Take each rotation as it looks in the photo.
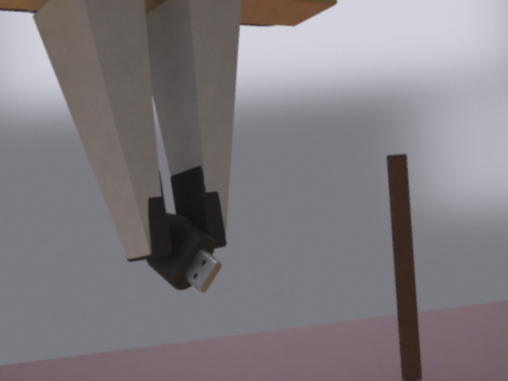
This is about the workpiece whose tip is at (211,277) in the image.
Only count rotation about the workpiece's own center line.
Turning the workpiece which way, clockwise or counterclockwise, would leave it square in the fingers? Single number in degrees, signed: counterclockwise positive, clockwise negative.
+28.6
